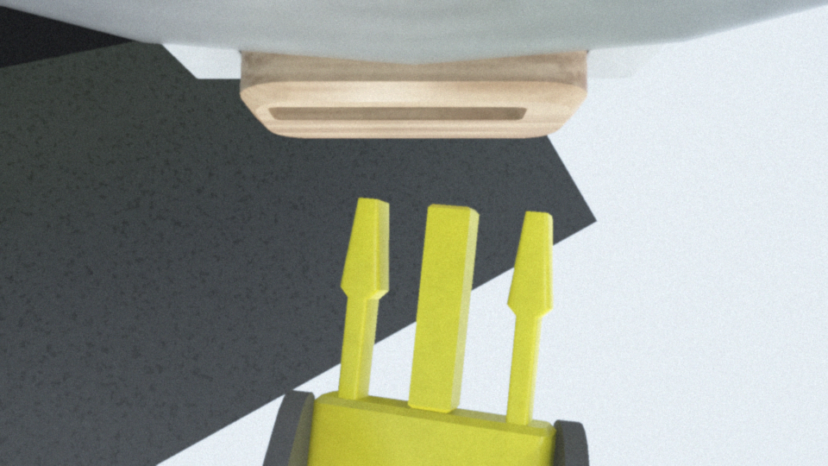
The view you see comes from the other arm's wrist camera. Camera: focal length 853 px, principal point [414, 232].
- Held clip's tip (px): [454, 207]
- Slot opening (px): [397, 114]
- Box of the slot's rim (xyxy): [266, 107, 528, 120]
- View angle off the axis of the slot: 76°
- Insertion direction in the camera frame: [0.00, -0.99, 0.10]
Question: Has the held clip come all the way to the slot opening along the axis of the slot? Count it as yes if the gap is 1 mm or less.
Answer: No
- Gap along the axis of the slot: 9.2 mm
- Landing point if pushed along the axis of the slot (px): [454, 146]
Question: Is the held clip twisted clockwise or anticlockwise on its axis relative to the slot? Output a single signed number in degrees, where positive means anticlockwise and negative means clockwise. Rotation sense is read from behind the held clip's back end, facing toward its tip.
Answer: 15
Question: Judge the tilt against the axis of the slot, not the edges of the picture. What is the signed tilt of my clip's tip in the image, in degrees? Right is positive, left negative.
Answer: 6°
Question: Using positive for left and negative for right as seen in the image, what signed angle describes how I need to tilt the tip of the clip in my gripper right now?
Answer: 6°
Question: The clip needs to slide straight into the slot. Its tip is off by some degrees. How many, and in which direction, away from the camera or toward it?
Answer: 3 degrees, toward the camera.
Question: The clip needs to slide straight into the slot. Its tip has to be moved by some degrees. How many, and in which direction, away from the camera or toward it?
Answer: 3 degrees, away from the camera.
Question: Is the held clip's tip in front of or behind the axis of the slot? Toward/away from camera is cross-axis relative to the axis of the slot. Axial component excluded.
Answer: Behind
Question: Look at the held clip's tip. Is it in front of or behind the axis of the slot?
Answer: Behind
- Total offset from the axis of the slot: 21.3 mm
